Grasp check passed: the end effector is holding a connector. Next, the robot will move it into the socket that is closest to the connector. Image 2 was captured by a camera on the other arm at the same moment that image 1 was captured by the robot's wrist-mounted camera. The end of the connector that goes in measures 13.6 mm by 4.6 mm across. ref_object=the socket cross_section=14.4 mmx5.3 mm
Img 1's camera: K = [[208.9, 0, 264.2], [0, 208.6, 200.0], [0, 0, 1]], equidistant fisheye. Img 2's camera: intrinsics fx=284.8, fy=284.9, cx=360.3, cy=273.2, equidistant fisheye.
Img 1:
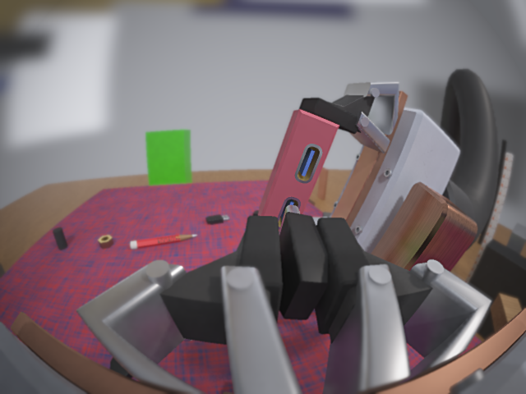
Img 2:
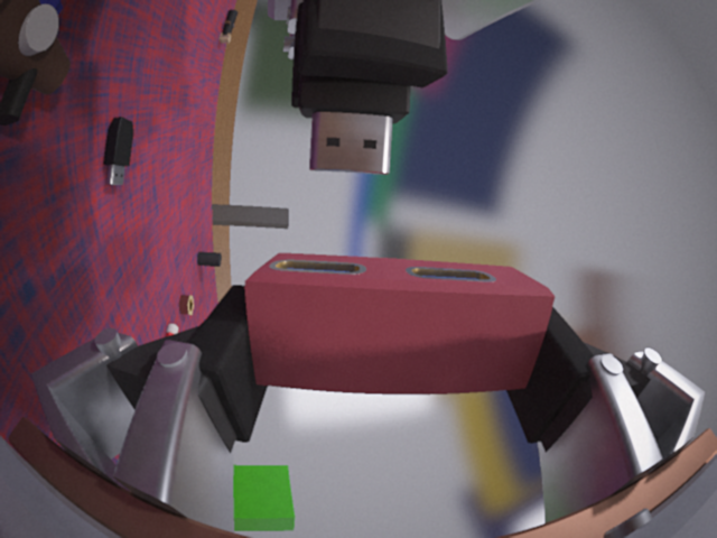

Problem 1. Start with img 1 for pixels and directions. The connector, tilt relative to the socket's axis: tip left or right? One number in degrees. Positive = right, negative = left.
-1
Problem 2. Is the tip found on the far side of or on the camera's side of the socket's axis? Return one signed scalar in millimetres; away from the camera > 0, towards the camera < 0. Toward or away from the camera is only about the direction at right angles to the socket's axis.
-5.3
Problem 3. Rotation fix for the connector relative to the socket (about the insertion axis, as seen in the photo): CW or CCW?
CW
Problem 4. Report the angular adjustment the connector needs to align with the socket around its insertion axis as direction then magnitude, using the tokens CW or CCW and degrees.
CW 6
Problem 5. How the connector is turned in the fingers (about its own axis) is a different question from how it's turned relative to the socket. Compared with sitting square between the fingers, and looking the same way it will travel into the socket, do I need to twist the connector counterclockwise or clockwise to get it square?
counterclockwise
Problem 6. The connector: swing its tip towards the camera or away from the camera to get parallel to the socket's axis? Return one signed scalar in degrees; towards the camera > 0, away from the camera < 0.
-1
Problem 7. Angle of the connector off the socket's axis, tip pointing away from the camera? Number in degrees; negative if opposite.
-1
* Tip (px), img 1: (288, 222)
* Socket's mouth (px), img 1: (287, 214)
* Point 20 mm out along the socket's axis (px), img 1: (292, 240)
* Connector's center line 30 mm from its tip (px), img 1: (301, 285)
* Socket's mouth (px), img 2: (317, 266)
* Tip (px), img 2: (349, 172)
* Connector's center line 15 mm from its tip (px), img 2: (354, 89)
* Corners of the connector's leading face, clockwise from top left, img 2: (308, 170), (391, 174), (385, 174), (310, 171)
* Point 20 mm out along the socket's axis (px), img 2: (322, 146)
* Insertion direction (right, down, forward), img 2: [-0.06, 0.96, 0.28]
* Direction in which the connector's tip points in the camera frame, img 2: [-0.06, 0.95, 0.31]
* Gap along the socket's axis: 16.2 mm
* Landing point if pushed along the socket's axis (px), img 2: (344, 263)
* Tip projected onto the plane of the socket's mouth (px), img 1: (285, 203)
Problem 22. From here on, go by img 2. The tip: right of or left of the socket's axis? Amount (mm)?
Right, 4.7 mm
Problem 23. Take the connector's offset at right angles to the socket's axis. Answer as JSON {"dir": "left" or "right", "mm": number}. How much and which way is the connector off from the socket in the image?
{"dir": "right", "mm": 4.7}
